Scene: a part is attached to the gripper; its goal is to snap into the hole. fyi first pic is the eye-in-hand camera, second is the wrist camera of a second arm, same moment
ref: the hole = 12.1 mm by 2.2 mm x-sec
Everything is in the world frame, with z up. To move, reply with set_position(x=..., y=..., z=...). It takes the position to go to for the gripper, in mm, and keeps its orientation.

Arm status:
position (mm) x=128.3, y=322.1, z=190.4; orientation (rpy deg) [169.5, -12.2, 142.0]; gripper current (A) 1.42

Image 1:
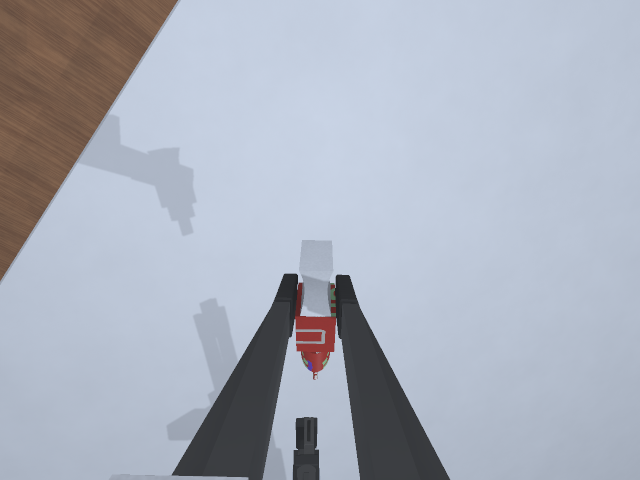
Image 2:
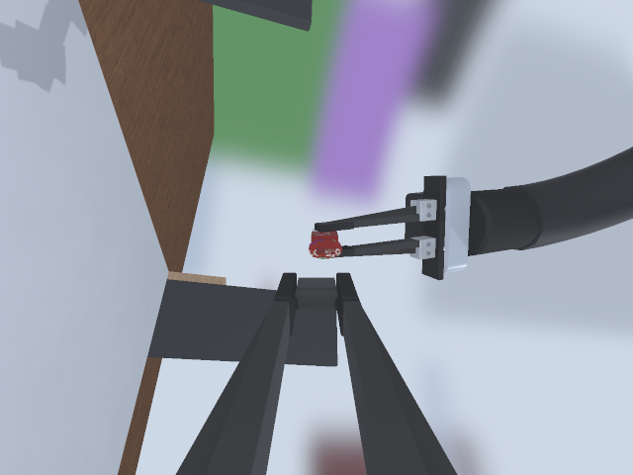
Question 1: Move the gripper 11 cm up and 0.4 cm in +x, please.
set_position(x=132.3, y=322.1, z=300.4)
